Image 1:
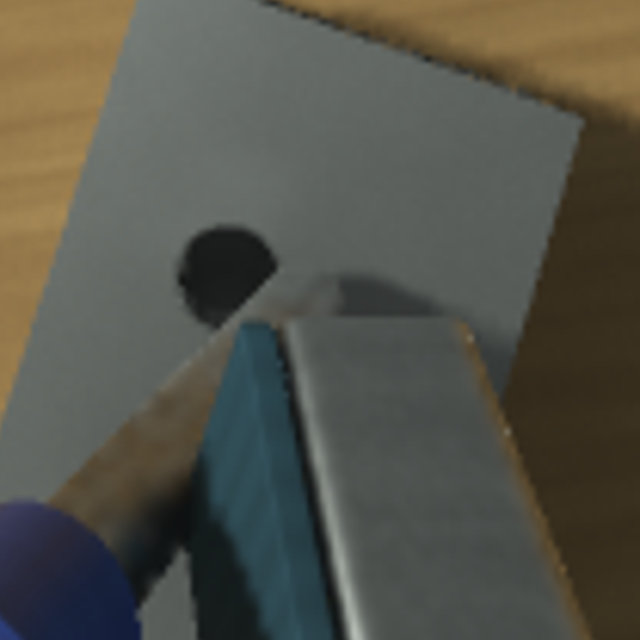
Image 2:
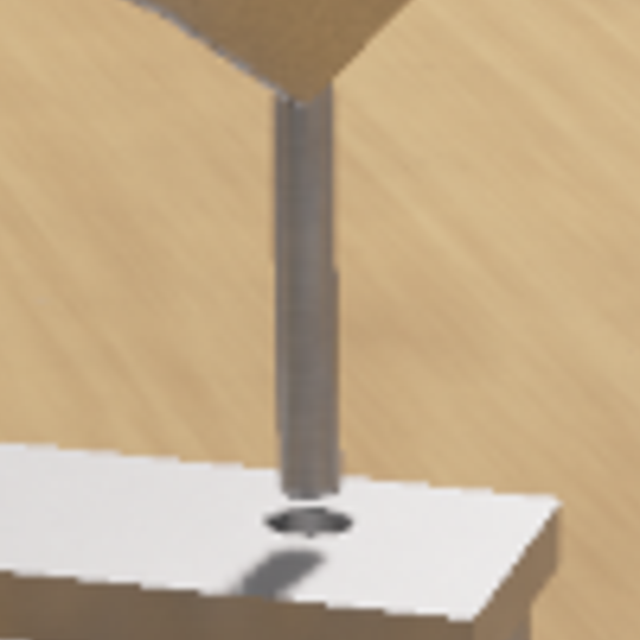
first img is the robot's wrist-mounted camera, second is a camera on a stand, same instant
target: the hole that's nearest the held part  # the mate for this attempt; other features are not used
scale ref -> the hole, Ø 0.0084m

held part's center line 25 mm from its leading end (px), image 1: x=234, y=387
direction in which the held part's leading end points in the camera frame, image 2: [0.00, 1.00, 0.07]
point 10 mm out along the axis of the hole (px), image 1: x=235, y=309

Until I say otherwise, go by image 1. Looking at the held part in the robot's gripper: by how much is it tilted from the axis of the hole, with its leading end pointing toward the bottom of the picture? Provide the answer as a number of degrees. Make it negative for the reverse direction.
-1
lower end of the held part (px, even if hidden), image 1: x=307, y=302
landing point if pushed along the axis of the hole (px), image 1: x=302, y=289

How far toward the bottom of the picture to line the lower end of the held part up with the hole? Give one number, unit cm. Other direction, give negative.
0.0
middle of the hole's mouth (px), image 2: x=309, y=521
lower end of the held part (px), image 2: x=309, y=498
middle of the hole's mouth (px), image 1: x=230, y=281

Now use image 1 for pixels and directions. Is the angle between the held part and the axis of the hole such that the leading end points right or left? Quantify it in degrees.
15 deg right

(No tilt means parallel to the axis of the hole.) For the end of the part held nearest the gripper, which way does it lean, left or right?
left

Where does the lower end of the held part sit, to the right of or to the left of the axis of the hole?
right

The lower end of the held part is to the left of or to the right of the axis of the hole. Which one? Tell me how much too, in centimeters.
0.6 cm right
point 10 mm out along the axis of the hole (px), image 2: x=310, y=429
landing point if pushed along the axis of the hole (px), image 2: x=309, y=541
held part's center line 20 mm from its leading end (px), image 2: x=306, y=299
